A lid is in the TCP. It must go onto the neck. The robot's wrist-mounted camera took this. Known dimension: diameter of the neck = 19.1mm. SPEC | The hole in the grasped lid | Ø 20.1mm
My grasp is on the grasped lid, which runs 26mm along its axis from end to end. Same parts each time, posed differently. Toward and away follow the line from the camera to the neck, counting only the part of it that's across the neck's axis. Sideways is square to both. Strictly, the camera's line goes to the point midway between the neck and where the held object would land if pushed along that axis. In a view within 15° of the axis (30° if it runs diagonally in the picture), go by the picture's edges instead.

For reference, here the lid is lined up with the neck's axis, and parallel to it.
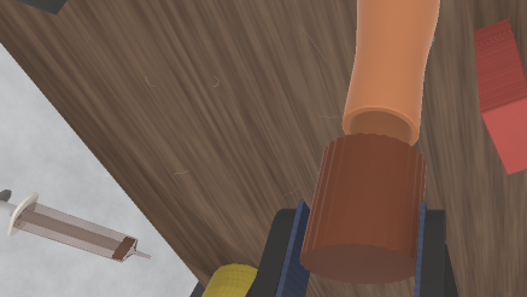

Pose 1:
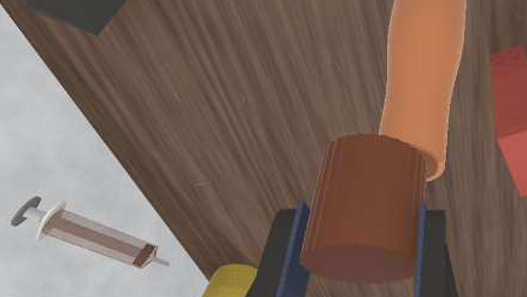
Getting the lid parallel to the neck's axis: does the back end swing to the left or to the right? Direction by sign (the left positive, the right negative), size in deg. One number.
2
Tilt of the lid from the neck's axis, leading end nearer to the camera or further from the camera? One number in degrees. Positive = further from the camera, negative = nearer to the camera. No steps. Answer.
-1

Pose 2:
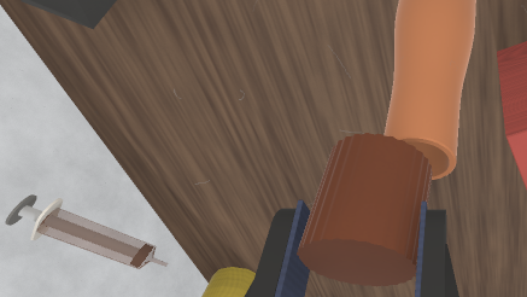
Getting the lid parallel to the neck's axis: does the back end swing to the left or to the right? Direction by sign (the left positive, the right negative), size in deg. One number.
-3
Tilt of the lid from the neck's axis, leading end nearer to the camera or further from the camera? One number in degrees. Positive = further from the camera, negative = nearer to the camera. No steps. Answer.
1

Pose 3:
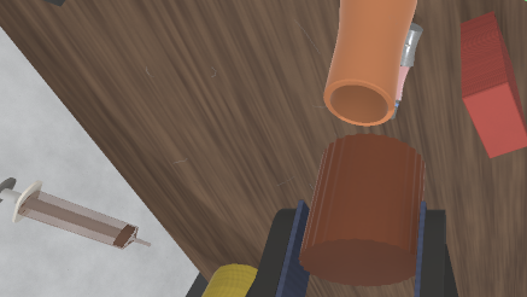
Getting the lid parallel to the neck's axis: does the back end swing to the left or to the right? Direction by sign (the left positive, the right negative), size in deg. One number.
0
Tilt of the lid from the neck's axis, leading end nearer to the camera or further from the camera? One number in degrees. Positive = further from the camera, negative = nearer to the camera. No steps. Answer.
4

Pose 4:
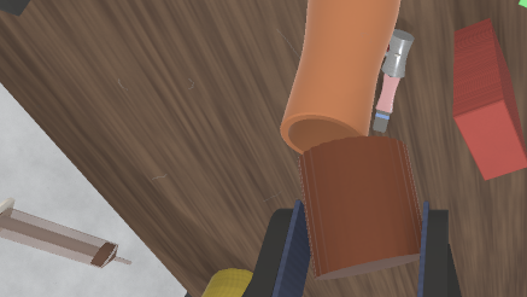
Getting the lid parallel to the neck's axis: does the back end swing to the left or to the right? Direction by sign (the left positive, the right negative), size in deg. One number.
18
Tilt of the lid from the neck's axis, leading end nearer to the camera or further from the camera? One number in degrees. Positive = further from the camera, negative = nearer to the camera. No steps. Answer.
-12

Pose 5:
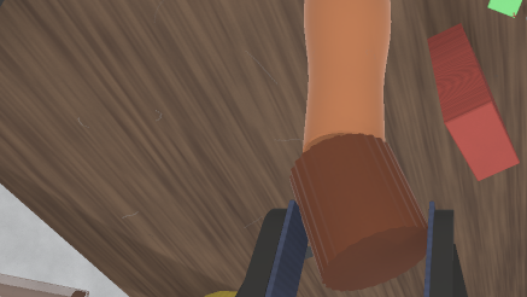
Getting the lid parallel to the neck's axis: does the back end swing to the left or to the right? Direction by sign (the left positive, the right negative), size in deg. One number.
17

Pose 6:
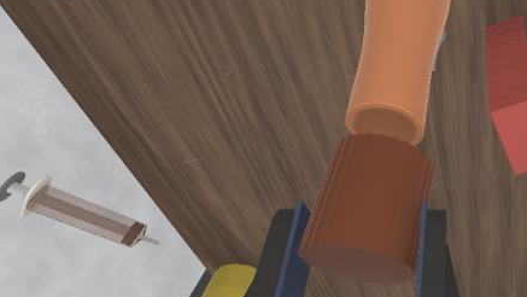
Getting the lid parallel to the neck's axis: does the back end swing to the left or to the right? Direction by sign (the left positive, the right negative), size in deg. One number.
-4
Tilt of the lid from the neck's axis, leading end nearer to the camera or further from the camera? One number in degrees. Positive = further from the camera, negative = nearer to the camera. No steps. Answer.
-2

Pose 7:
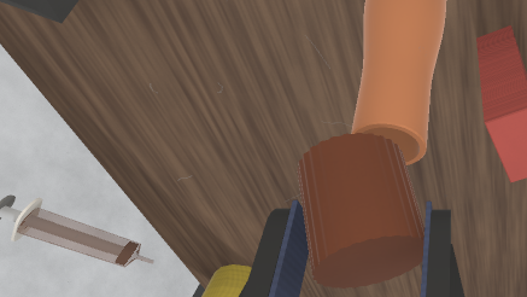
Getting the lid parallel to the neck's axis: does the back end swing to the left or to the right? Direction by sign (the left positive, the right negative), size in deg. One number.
17
